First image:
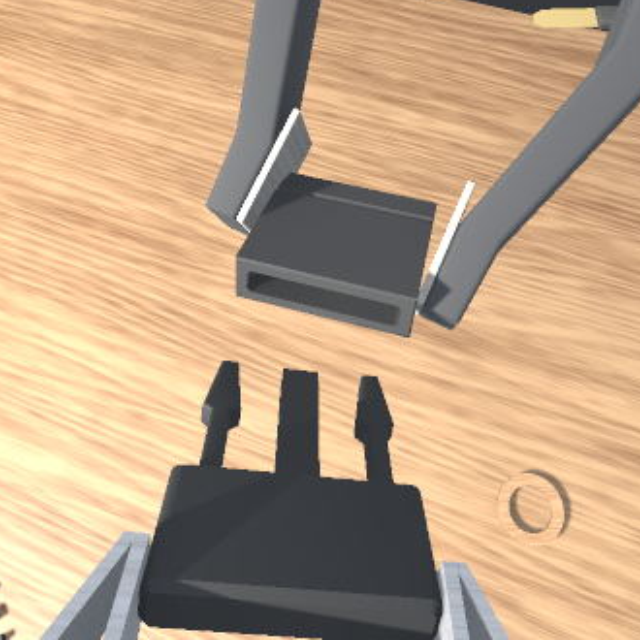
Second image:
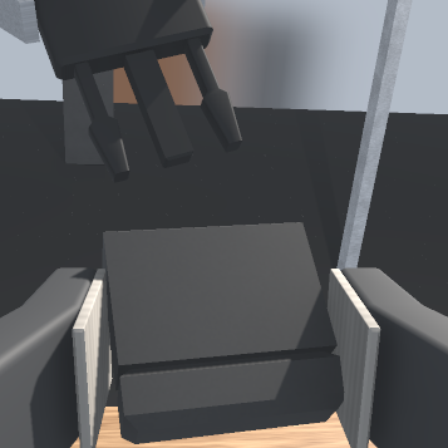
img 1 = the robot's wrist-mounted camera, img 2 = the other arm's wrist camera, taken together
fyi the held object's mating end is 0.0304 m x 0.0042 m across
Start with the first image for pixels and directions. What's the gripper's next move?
Tilt the held object's back end 11° left and 16° to the far side, pivoting on its leading end. Shift the held object 1.3 mm left. Then guide it straight in.
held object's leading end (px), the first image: (299, 378)
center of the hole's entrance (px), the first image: (322, 298)
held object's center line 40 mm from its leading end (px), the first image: (292, 592)
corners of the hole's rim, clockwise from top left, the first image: (247, 270), (402, 307), (398, 327), (246, 290)
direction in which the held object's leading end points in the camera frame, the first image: [-0.03, -0.33, 0.94]
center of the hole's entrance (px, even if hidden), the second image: (201, 242)
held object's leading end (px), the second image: (179, 161)
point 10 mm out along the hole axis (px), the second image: (193, 199)
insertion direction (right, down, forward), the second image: [0.17, 0.87, -0.46]
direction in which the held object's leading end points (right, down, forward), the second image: [0.36, 0.92, -0.18]
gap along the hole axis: 20.0 mm
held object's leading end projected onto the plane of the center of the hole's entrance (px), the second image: (194, 243)
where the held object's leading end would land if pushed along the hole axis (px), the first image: (327, 301)
